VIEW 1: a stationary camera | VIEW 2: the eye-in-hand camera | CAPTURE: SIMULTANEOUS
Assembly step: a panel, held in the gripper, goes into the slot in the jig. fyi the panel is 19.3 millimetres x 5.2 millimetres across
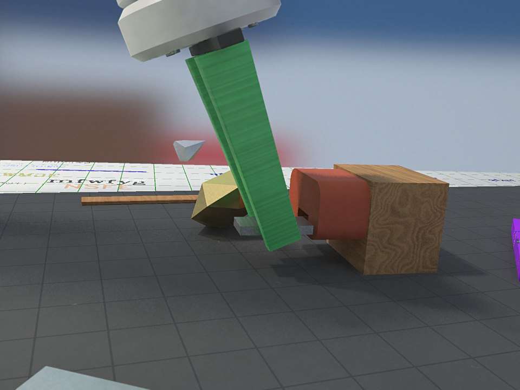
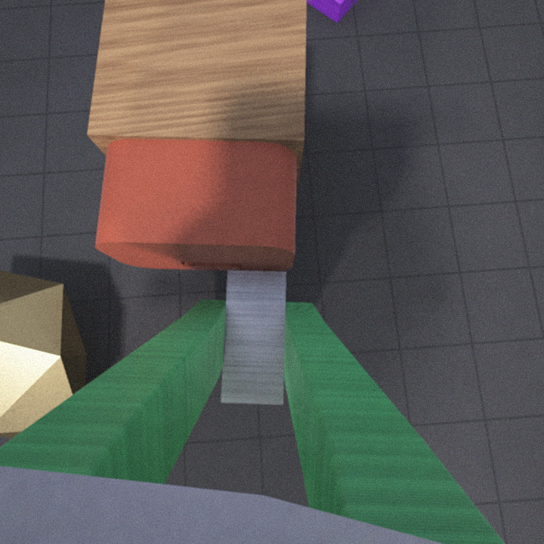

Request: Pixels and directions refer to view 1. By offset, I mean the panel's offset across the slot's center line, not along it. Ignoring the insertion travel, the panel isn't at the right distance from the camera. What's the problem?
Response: It's too close to the camera.

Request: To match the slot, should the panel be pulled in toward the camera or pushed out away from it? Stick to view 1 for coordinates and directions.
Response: Pushed out

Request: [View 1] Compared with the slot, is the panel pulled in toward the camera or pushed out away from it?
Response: Pulled in

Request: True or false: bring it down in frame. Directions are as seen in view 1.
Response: False
